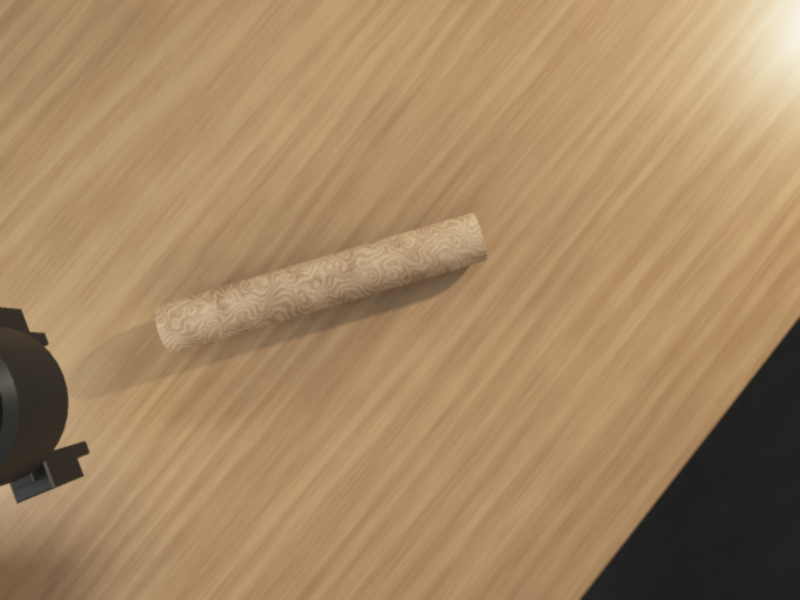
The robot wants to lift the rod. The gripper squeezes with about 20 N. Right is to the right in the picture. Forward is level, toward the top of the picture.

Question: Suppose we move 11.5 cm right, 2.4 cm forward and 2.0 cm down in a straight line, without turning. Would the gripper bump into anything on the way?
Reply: Yes.
